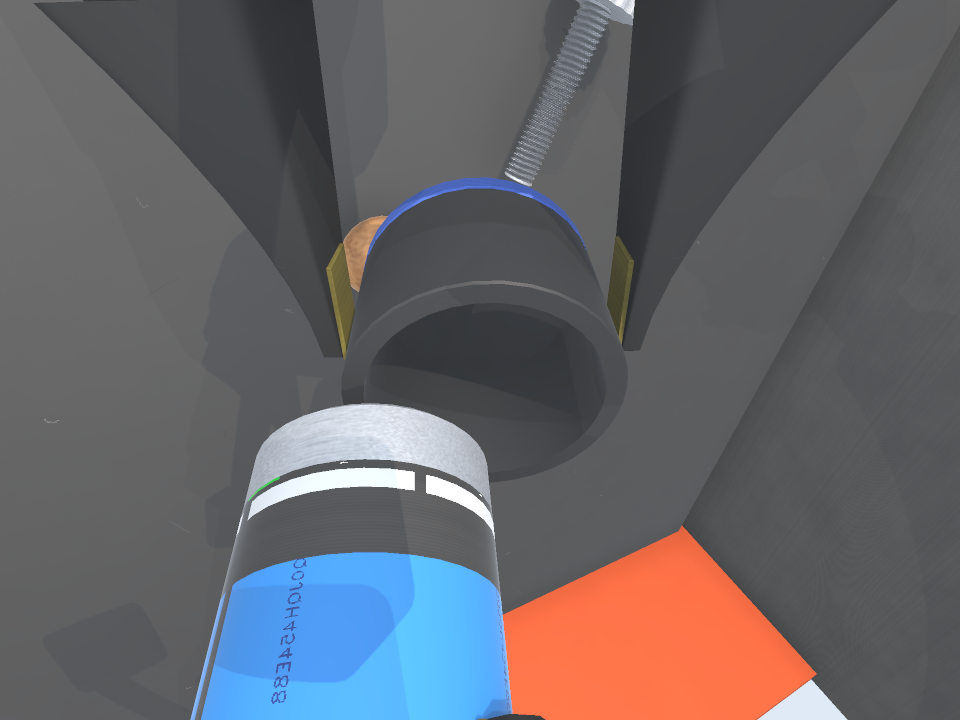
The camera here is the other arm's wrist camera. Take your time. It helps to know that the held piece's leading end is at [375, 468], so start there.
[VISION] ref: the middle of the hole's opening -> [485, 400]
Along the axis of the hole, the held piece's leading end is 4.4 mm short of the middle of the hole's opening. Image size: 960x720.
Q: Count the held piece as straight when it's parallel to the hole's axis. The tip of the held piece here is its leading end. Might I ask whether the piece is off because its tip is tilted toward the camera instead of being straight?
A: Yes

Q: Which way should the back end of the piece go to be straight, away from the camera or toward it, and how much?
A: Toward the camera, 4 degrees.

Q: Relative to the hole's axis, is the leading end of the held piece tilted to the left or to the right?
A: left

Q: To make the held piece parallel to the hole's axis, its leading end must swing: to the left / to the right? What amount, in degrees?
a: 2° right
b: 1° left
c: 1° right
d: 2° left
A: a

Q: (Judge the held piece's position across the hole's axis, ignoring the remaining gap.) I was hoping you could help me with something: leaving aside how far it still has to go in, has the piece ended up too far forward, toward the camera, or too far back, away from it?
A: back

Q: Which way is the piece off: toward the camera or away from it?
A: Away from the camera, 16 mm.
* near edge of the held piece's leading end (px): [369, 403]
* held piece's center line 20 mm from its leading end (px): [369, 562]
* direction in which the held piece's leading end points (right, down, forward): [-0.08, -0.72, 0.69]
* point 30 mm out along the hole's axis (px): [496, 540]
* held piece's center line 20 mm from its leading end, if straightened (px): [364, 559]
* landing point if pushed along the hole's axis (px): [377, 451]
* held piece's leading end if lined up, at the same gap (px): [487, 417]
